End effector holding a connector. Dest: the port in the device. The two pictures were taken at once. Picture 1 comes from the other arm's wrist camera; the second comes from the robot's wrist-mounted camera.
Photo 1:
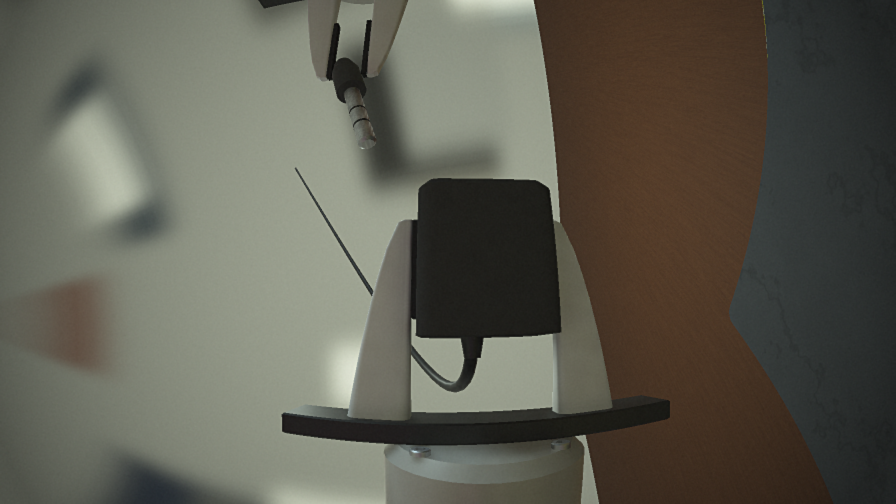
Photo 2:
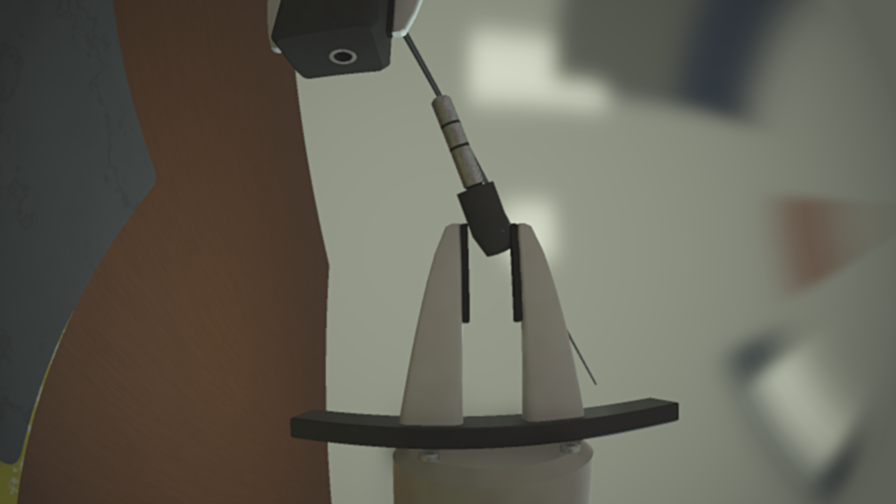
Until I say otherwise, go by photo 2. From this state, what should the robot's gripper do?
Swing the connector's rear end 21.1° left and 4.4° closer to the camera, pivoting on its tip. Move the connector 32.1 mm left and 8.5 mm farther from the camera. Then slide it straight in.
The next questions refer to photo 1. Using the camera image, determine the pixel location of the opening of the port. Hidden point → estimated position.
(469, 201)
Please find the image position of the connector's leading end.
(367, 144)
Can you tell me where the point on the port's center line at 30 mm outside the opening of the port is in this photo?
(466, 123)
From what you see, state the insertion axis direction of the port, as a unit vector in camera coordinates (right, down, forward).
[0.00, 0.96, -0.27]
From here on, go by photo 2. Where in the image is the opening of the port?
(342, 56)
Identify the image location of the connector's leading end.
(439, 98)
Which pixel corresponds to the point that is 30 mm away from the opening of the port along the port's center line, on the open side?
(335, 134)
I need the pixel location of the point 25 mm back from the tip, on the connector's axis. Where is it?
(469, 172)
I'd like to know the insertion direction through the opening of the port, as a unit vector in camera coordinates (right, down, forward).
[-0.01, -1.00, 0.04]
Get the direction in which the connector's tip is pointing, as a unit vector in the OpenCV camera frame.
[-0.35, -0.93, -0.09]
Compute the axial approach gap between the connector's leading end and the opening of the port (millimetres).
20.2
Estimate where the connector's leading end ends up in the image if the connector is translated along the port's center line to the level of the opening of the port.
(439, 46)
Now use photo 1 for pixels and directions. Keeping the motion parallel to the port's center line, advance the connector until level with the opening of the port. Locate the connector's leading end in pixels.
(362, 199)
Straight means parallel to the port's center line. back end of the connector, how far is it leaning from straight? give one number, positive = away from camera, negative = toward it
+10.0°
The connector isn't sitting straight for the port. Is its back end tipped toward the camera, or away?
Away
